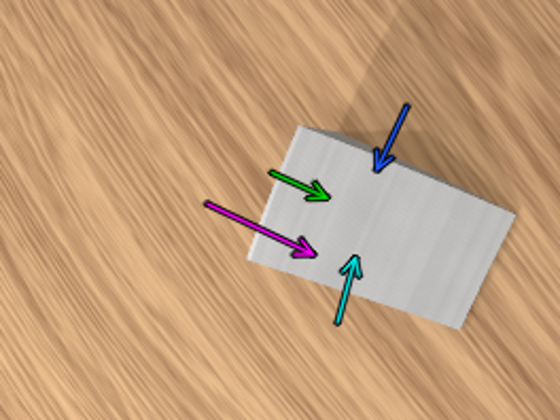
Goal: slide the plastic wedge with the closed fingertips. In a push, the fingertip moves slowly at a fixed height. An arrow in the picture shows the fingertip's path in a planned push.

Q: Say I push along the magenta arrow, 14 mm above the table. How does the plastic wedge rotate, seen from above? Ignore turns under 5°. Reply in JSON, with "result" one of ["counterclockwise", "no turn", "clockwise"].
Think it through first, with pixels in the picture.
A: The push goes from [206, 203] to [312, 254].
In the picture, it goes mostly right.
The center of mass is at [362, 219].
The push's line passes below the center of mass.
Pushing right, below the center of mass, turns it counterclockwise.
Answer: {"result": "counterclockwise"}
